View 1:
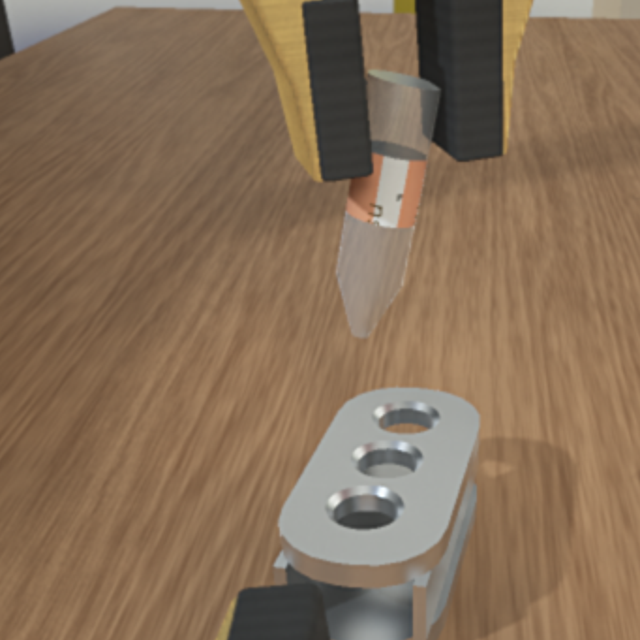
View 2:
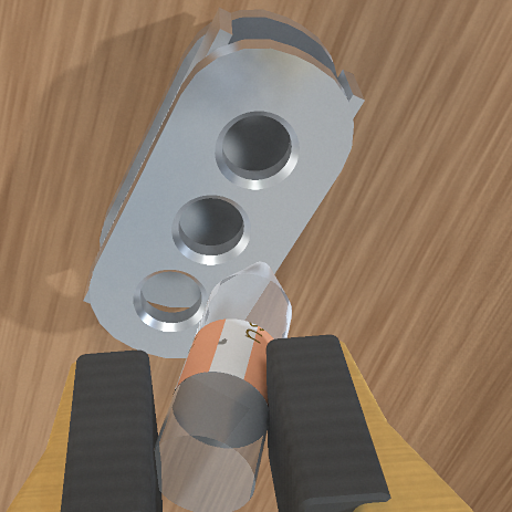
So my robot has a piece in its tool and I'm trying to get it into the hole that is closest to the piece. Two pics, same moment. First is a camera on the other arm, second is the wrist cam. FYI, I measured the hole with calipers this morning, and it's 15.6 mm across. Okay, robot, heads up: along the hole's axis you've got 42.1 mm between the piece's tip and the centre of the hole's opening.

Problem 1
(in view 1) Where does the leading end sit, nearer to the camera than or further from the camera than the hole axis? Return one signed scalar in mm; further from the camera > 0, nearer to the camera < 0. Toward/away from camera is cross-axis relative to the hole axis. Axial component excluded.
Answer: 5

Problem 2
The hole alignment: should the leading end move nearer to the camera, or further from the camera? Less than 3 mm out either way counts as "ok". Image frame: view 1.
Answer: Nearer

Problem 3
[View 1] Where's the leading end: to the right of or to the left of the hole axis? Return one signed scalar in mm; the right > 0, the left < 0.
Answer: 0

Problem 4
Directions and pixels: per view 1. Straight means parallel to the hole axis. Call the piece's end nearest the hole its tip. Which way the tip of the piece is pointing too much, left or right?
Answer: It points too much to the left.

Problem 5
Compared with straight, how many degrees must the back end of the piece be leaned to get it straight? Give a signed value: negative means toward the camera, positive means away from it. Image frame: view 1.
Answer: -2.4°

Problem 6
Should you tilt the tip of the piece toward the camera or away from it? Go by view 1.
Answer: away

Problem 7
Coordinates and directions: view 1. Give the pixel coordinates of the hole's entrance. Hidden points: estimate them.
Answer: (365, 506)

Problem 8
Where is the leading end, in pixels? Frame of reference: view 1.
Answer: (359, 334)

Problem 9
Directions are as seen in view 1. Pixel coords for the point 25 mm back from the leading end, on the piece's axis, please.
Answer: (379, 221)

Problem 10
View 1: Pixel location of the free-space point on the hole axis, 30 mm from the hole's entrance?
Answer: (361, 394)

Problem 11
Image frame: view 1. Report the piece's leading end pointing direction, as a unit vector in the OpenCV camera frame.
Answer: [-0.21, 0.84, 0.51]

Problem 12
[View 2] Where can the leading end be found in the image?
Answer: (261, 270)

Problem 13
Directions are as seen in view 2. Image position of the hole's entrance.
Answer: (257, 151)

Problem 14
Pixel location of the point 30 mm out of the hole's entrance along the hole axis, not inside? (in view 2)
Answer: (264, 215)

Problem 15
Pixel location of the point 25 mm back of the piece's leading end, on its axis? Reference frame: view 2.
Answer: (237, 352)

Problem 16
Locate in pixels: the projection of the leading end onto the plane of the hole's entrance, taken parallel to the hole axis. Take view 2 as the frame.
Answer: (251, 171)

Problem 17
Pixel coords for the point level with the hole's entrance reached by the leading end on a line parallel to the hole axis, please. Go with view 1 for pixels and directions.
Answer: (365, 495)

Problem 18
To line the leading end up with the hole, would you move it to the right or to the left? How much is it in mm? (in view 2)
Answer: 2 mm right
